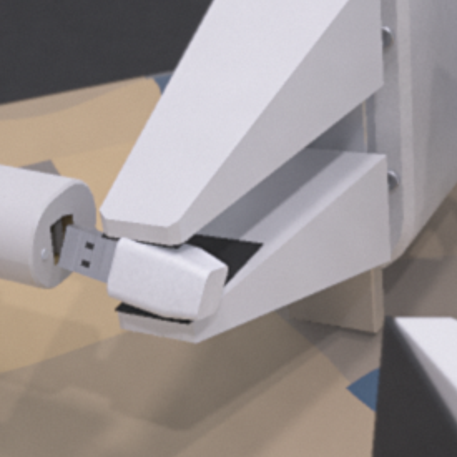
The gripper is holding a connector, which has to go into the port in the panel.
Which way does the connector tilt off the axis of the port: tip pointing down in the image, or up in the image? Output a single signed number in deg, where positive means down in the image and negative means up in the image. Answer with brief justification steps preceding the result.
Tip at [70, 243]
20 mm back along its center line: [163, 275]
If it were straight, that would be at [163, 263]
The difference has a component of 11.9 px down in the image
At about 5.46 px/mm, that's 11.9 / 5.46 = 2.2 mm
Its rear end leans asin(2.2 / 20) = 6° that way, so its tip points up in the image
Answer: -6
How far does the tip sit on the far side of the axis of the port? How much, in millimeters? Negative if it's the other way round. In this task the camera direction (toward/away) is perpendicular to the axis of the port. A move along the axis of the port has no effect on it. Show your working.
Tip at [70, 243], port at [63, 237]
Gap along the axis ≈ 2.7 mm
Pushed straight in, it lands at [59, 240]
Its miss has a component of 3.3 px toward the camera
Scale that way ≈ 2.66 px/mm
Offset = 3.3 / 2.66 = 1.2 mm
Answer: -1.2
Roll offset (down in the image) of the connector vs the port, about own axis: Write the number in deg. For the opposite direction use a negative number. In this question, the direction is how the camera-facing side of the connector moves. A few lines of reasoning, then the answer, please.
Across its tip, its midline runs from [66, 263] to [75, 223]
Matched to the port, that would run from [70, 260] to [71, 225]
So it's rolled about 23° up in the image
Answer: -23
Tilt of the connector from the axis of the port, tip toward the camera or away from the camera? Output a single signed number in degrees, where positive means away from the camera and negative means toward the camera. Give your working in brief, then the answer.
If it were straight, the connector would be seen about 60° from end-on
It's seen about 65° from end-on
Its rear end leans 65 - 60 = 5° away from the camera, so its tip points toward the camera
Answer: -5
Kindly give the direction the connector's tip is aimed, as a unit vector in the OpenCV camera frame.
[-0.86, -0.32, 0.40]
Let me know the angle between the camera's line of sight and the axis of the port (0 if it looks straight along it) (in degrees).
59 degrees
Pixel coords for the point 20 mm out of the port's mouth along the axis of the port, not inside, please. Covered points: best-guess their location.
[154, 256]
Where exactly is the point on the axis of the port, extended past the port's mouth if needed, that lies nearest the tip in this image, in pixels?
[75, 239]
